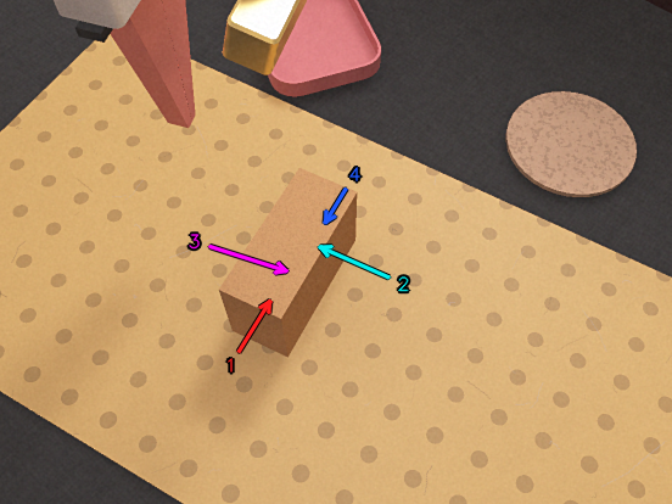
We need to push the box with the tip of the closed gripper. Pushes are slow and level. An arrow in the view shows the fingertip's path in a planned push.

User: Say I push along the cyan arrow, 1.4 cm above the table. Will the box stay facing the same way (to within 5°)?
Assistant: No

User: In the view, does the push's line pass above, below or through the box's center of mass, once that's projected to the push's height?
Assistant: Above it

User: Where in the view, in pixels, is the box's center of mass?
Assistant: [293, 262]

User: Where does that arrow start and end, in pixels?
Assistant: From [388, 277] to [320, 247]
